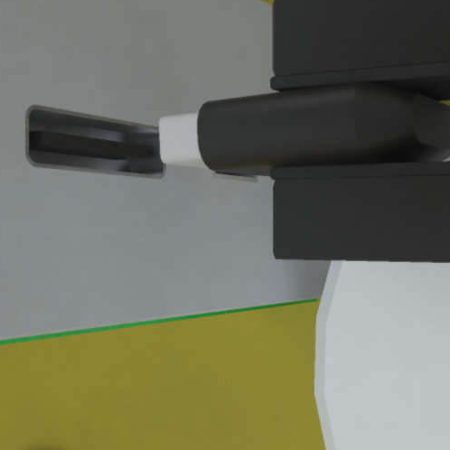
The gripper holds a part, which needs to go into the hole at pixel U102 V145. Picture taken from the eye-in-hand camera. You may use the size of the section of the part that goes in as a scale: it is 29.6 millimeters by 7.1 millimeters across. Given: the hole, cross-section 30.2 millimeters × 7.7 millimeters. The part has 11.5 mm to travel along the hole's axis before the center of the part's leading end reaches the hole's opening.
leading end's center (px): (214, 147)
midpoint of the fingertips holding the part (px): (306, 135)
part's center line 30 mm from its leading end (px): (382, 130)
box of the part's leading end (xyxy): [157, 116, 262, 173]
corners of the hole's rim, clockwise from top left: (28, 107), (163, 131), (163, 176), (28, 162)
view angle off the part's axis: 57 deg
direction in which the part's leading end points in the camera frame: [-0.90, 0.05, 0.43]
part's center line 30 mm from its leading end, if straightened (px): (381, 137)
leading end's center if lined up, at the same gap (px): (162, 141)
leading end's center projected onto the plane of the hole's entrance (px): (158, 150)

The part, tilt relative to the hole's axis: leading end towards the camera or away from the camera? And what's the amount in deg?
towards, 1 deg

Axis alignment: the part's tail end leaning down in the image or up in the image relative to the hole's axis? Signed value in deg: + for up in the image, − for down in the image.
2

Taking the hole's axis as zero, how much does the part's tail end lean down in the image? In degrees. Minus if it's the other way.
-2

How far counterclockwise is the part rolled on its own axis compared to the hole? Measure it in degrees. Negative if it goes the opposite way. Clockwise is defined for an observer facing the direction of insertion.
1

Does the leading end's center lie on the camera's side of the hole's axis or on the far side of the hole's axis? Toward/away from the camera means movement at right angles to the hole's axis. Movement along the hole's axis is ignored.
far side

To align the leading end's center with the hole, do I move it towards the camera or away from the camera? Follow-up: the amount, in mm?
towards, 13.6 mm
